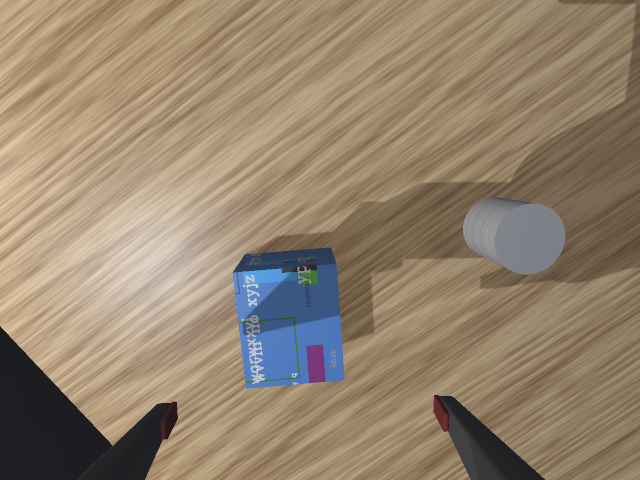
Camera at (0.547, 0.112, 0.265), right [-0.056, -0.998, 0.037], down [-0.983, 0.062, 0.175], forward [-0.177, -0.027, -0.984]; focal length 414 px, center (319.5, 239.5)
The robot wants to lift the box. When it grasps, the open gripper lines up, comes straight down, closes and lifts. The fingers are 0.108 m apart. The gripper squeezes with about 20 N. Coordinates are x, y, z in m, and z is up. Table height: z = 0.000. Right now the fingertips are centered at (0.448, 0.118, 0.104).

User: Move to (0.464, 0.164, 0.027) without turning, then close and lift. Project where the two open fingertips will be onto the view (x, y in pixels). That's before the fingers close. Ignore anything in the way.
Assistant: (134, 314) and (317, 311)

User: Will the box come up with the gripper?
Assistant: No

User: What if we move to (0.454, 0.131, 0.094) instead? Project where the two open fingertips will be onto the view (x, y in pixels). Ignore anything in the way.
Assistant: (153, 385) and (397, 380)

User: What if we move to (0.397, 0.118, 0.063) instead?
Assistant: (211, 451) and (410, 445)

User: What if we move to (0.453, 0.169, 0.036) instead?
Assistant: (122, 339) and (310, 335)

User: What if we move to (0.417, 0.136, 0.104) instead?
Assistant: (142, 477) and (391, 469)
